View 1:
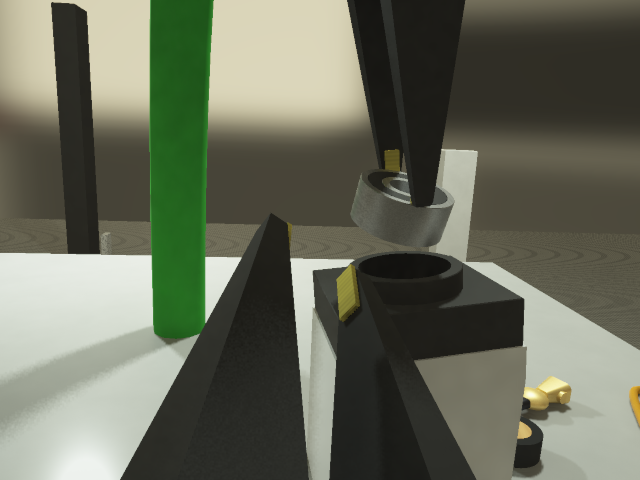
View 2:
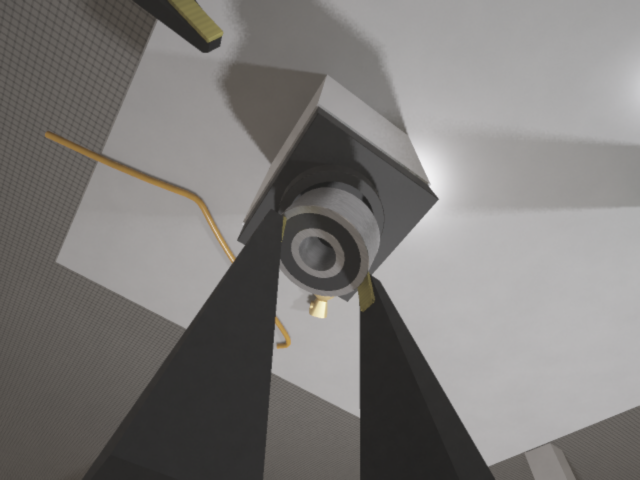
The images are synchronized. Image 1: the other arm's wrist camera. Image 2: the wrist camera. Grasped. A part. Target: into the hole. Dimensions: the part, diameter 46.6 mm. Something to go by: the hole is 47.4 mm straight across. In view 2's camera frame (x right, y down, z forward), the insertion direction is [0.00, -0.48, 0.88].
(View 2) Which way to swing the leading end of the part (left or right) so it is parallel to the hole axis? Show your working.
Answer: Leading end at (332, 232)
20 mm back along its center line: (317, 254)
If it were straight, that would be at (333, 253)
The difference has a component of 16.5 px left
At about 2.29 px/mm, that's 16.5 / 2.29 = 7.2 mm
Its tail end leans asin(7.2 / 20) = 21° that way, so its leading end points right
=> left
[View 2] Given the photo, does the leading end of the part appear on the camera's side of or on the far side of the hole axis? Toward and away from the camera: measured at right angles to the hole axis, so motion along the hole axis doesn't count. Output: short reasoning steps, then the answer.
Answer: View 2: leading end at (332, 232), hole at (330, 223)
View 1: leading end at (395, 224), hole at (403, 265)
Let g be the gap along the axis, d the offset away from view 2's camera, and s the offset to the right in view 2
s ≈ 0.6 mm
In view 2 it looks 4.8 mm out along the axis: 0.43 g + 0.9 d = 4.8
In view 1 it looks 20.6 mm out along the axis: 0.96 g + 0.23 d + 0.16 s = 20.6
Solving: g = 22.7 mm, d = -5.5 mm
=> camera's side
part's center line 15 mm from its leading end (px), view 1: (404, 196)
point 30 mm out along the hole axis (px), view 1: (402, 207)
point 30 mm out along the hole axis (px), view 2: (332, 250)
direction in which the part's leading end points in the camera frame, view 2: [0.36, -0.48, 0.80]
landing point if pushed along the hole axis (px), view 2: (331, 213)
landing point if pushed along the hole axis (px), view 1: (396, 267)
